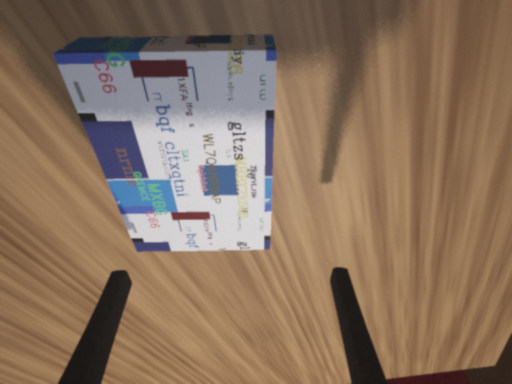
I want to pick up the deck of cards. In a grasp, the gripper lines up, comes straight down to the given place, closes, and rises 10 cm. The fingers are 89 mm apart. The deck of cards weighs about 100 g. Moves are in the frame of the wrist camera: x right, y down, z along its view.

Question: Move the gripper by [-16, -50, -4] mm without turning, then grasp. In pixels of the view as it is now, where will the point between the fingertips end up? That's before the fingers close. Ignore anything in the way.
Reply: [192, 161]

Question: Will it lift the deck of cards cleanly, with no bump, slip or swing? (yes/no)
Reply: yes

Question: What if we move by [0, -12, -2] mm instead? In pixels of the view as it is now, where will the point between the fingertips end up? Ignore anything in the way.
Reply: [230, 249]

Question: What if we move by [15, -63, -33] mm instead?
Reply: [266, 113]
